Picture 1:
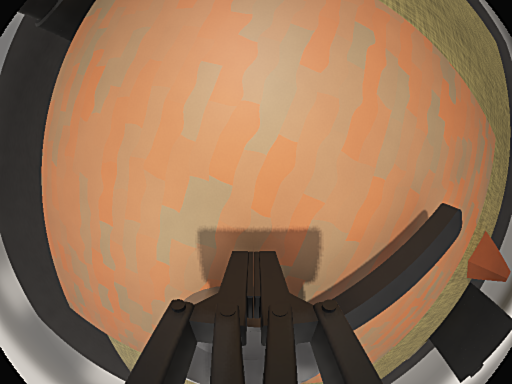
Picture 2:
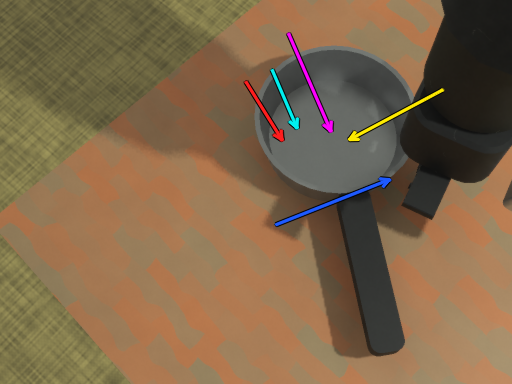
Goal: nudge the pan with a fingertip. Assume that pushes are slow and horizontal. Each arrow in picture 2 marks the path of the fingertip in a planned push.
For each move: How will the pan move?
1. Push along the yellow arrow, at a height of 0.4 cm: It slides along with almost no turn.
